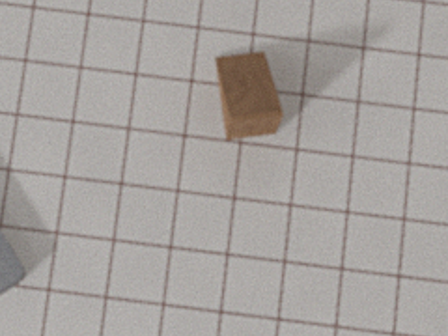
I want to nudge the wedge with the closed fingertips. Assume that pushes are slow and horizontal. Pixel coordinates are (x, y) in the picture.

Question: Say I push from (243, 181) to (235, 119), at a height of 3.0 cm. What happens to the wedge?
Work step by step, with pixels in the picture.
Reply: In the picture, it goes mostly up.
The center of mass is at (248, 101). Projected to the push's height, it's at (250, 93).
The push's line passes left of the center of mass.
Pushing up, left of the center of mass, turns it clockwise.
Answer: It slides, and turns clockwise by about 20° (seen from above).
